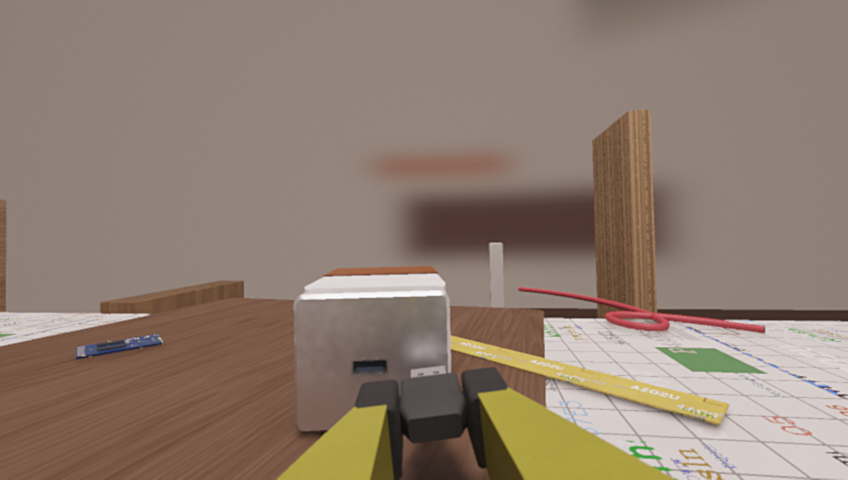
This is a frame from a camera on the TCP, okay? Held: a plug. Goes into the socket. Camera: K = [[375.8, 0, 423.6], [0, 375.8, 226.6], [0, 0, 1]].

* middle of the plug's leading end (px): (428, 373)
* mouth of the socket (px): (369, 367)
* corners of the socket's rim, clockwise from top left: (352, 361), (386, 359), (386, 373), (352, 374)
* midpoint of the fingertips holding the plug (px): (432, 404)
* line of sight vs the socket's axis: 19.5°
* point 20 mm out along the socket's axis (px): (364, 389)
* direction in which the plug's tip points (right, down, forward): [-0.04, 0.02, 1.00]
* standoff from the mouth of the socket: 5.8 mm
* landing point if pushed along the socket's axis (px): (427, 368)
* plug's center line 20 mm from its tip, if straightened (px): (432, 398)

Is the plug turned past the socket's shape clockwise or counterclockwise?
counterclockwise

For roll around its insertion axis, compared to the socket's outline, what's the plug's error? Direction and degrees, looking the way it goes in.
Counterclockwise 5.0°

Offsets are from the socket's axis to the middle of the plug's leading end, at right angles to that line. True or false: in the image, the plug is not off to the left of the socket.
True
